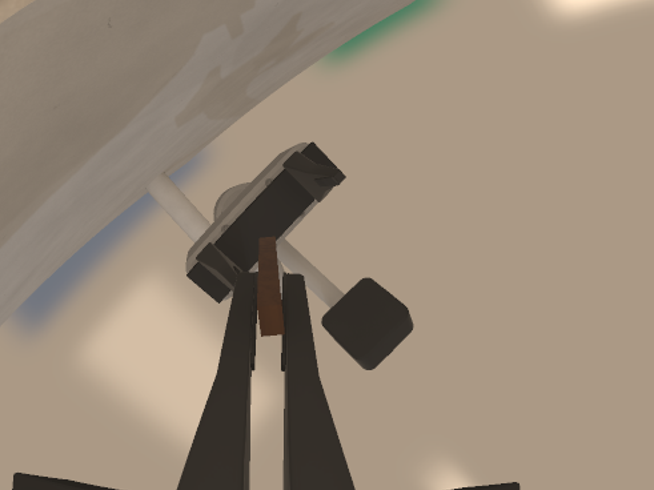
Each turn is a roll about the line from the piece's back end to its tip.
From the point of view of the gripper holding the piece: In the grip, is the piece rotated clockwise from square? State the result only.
No

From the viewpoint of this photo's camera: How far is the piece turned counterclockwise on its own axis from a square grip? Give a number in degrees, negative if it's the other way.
7

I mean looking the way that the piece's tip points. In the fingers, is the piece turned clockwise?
No

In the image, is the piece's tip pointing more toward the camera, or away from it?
Away
